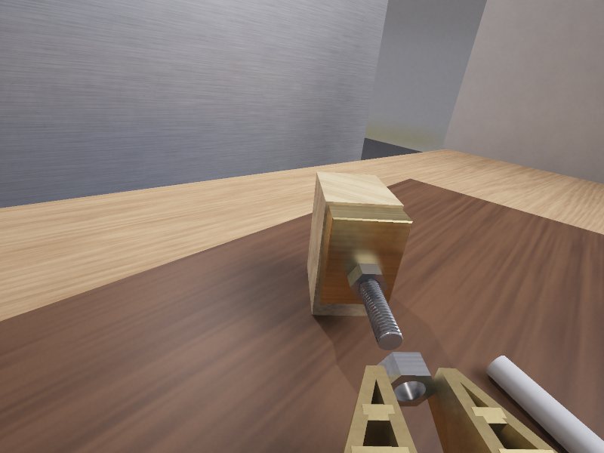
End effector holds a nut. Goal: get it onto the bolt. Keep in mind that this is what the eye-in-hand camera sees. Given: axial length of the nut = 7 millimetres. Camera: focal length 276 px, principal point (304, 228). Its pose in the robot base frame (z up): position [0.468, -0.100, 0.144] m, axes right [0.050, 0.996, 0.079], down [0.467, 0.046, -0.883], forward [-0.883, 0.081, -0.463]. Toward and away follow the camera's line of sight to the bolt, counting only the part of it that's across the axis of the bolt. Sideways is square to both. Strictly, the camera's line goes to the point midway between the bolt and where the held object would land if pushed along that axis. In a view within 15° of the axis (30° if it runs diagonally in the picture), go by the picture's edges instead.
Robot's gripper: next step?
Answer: It's lined up and straight, so slide it straight on.

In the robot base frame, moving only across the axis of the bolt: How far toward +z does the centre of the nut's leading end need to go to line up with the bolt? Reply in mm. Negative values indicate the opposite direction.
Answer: 0

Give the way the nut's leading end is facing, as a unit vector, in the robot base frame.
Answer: [-1.00, 0.00, 0.00]

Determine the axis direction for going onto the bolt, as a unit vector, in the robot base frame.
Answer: [-1.00, 0.00, 0.00]

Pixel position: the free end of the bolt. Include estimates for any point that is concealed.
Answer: (390, 342)

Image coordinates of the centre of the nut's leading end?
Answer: (399, 366)

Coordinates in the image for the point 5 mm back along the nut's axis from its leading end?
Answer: (406, 384)

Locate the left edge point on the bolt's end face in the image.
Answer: (378, 346)

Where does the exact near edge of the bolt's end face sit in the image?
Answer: (387, 334)

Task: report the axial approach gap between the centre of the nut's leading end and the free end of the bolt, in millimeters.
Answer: 8 mm

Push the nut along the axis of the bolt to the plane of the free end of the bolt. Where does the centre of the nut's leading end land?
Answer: (390, 342)
